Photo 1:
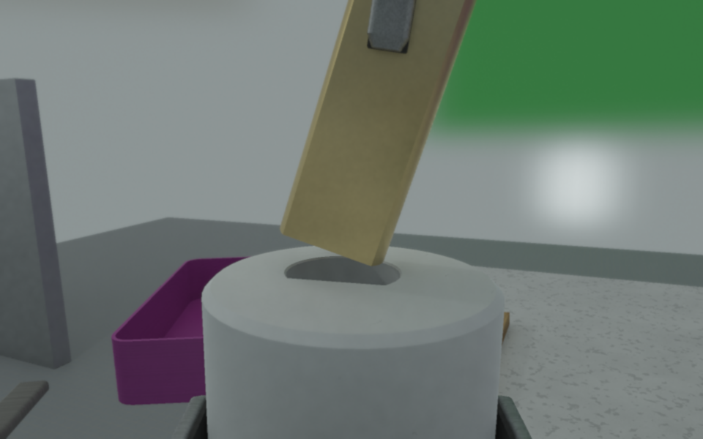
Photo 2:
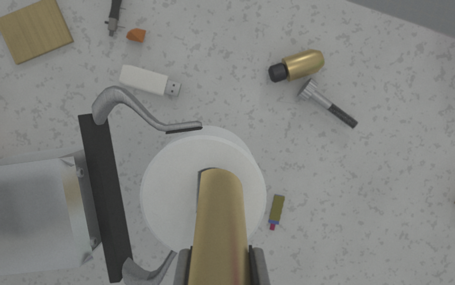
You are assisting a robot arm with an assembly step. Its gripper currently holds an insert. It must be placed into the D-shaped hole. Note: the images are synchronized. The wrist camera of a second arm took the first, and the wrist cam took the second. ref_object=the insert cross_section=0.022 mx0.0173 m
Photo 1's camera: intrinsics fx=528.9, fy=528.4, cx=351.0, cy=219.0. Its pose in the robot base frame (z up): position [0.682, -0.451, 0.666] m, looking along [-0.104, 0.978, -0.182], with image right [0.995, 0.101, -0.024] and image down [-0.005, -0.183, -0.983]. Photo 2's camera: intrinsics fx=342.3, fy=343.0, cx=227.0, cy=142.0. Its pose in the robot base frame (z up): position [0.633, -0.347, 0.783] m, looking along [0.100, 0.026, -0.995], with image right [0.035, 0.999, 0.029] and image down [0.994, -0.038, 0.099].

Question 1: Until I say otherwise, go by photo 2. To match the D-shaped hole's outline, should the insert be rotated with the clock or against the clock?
with

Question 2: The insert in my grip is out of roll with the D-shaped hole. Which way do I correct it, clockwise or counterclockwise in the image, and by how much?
Clockwise, by 3°.

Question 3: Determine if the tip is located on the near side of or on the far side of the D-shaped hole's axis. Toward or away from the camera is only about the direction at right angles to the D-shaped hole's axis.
Near side

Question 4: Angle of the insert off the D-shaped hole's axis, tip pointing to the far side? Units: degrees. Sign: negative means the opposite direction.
-17

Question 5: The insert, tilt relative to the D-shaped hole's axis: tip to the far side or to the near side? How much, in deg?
17° to the near side
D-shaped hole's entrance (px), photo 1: (343, 271)
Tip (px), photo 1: (332, 242)
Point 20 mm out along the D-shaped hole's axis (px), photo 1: (344, 171)
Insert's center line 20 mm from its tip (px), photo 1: (363, 148)
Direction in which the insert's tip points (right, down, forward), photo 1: [-0.31, 0.92, 0.24]
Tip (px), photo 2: (216, 191)
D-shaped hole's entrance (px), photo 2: (212, 193)
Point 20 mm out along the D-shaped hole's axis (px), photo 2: (211, 208)
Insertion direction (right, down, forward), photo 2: [-0.02, -0.14, 0.99]
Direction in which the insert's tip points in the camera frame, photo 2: [-0.01, -0.43, 0.90]
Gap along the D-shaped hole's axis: 5 mm
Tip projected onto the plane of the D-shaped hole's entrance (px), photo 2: (216, 187)
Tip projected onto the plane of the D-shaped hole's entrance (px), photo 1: (332, 267)

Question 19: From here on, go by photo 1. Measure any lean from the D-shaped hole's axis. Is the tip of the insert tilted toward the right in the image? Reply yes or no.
no

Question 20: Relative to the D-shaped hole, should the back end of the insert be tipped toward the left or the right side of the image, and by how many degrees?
Toward the left side, 17 degrees
